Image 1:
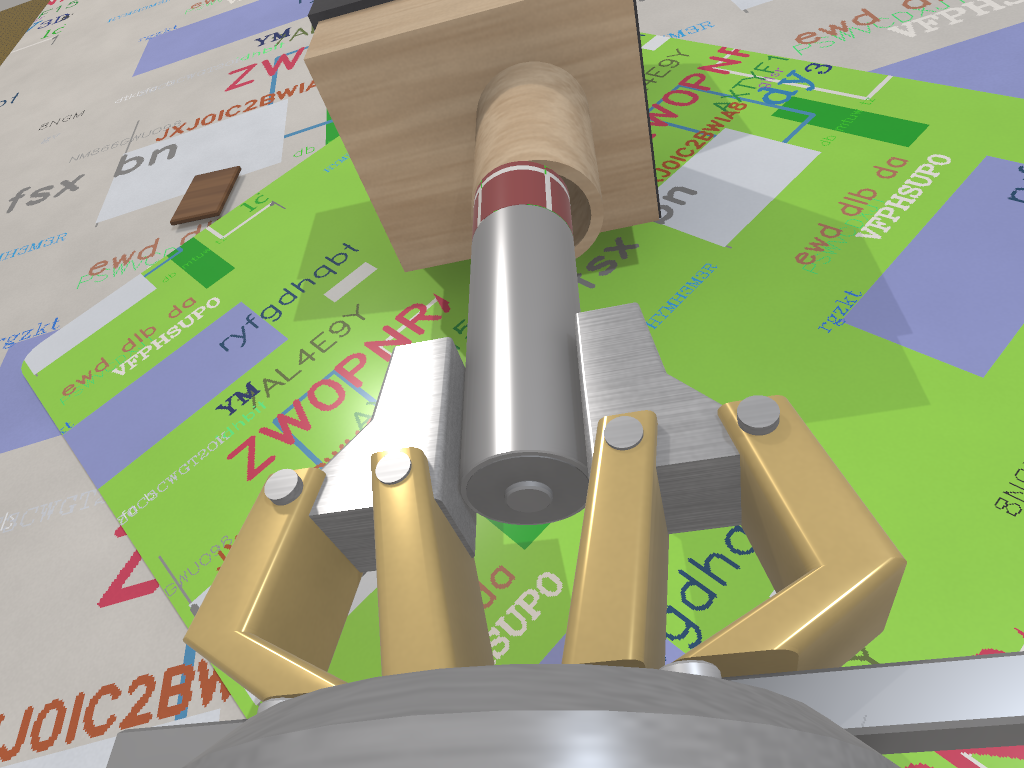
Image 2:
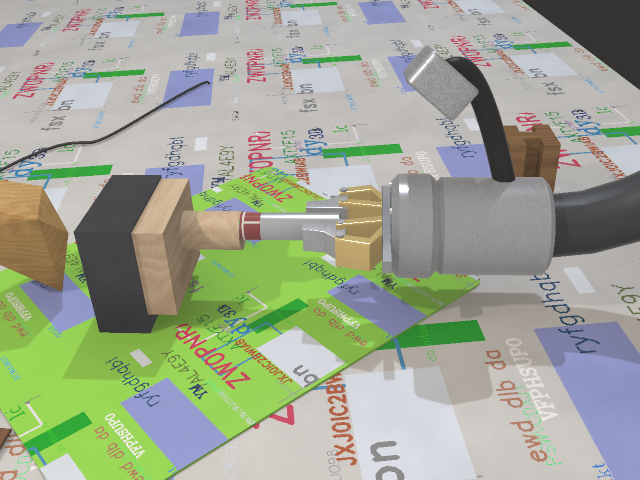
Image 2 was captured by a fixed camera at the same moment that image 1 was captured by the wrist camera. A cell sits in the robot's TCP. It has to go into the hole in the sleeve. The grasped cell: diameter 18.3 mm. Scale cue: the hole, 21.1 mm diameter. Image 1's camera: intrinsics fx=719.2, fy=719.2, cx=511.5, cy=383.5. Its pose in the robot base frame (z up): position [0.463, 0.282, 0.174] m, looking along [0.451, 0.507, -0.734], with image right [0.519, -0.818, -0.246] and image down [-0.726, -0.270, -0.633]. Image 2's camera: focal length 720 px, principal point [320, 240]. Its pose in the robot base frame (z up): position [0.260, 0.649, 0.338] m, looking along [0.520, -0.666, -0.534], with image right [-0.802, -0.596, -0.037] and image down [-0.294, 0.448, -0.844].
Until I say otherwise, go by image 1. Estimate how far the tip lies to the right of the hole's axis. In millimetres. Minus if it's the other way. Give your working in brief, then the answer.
Tip at [521, 202], hole at [537, 218]
Gap along the axis ≈ 0.2 mm
Pushed straight in, it lands at [521, 201]
Its miss has a component of 14.8 px to the left
Scale that way ≈ 5.16 px/mm
Offset = 14.8 / 5.16 = 2.9 mm
Final answer: -2.9

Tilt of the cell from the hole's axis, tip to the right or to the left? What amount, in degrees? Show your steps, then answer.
Tip at [521, 202]
50 mm back along its center line: [526, 404]
If it were straight, that would be at [526, 404]
The difference has a component of 0.0 px to the right
At about 6.85 px/mm, that's 0.0 / 6.85 = 0.0 mm
Its back end leans asin(0.0 / 50) = 0° that way
Final answer: 0°

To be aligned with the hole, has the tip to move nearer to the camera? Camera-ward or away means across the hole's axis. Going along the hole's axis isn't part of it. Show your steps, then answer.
Image 1: tip at [521, 202], hole at [537, 218]
Image 2: tip at [241, 226], hole at [242, 230]
Let g be the gap along the axis, d the offset away from image 1's camera, and s the offset to the right in image 1
s ≈ -2.9 mm
In image 1 it looks -3.2 mm out along the axis: 0.59 g + 0.81 d + 0.01 s = -3.2
In image 2 it looks -0.6 mm out along the axis: 0.98 g + 0.06 d + 0.17 s = -0.6
Solving: g = 0.1 mm, d = -4.0 mm
Final answer: No
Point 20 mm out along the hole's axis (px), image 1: [540, 287]
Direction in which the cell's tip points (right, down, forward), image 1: [0.00, -0.76, 0.65]
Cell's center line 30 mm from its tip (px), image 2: [286, 226]
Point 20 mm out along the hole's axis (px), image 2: [272, 230]
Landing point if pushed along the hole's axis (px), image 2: [241, 226]
